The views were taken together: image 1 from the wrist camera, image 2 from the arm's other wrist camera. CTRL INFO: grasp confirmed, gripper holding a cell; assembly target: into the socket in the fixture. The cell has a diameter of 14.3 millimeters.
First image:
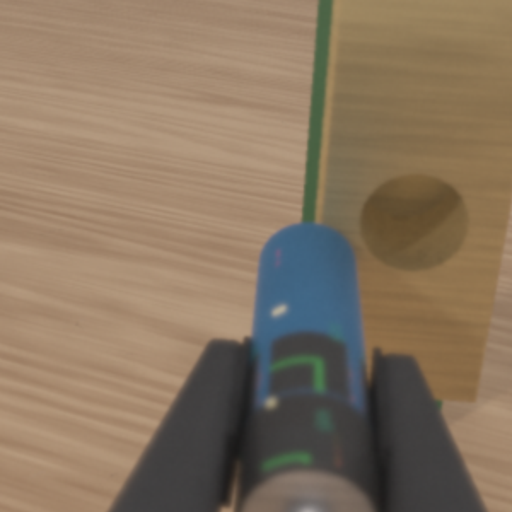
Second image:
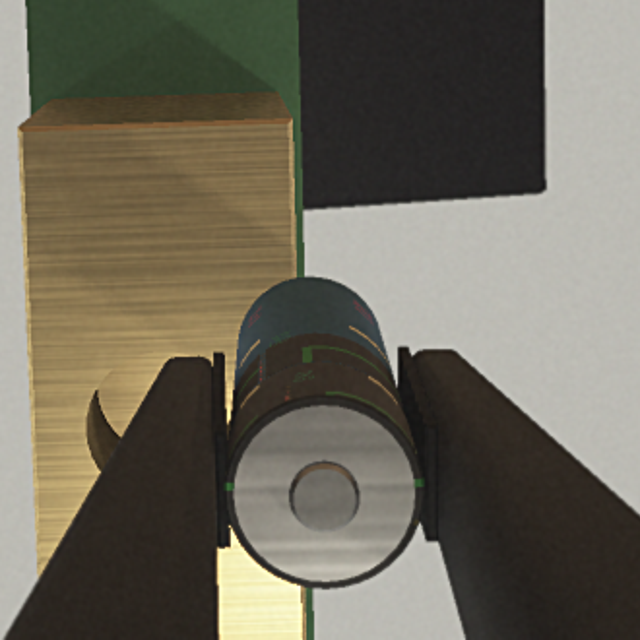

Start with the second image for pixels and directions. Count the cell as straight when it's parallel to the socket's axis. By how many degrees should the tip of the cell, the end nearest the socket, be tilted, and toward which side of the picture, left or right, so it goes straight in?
2° to the left

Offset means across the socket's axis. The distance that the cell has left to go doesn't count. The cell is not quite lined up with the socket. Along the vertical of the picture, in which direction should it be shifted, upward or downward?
Downward

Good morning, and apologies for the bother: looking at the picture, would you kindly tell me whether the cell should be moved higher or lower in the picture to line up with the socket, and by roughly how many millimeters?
Lower, by 8.3 mm

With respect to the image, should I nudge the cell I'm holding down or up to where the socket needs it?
down

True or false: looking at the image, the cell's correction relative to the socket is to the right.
False

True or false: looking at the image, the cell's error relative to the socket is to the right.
True

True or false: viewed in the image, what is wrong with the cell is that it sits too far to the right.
True
